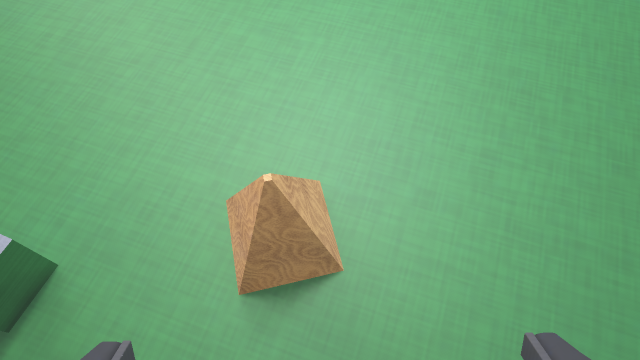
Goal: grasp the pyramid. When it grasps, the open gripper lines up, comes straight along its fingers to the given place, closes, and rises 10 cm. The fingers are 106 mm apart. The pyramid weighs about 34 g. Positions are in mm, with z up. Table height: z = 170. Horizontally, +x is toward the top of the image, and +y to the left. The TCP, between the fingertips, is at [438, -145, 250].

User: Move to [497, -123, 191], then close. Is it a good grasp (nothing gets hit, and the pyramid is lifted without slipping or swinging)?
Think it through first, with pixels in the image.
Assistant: Open fingertips: [165, 231] and [391, 226]
Their height above the table: 21 mm
Way in: clear.
The fingers overlap it by 14 mm from their tips.
Width at the pads: 37 mm
Once gripped, the pads press on it about 25° from head-on.
Weight: about 34 g
Center of mass: [278, 221]
The pads can hold that.
Answer: Yes.

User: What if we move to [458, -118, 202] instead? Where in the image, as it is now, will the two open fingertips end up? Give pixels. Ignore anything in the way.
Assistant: [127, 312] and [393, 307]

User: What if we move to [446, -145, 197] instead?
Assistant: [192, 345] and [461, 339]

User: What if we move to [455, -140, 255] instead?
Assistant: [121, 284] and [496, 276]

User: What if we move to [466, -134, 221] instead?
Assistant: [153, 279] and [441, 273]

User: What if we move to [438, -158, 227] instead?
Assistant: [201, 359] and [532, 353]
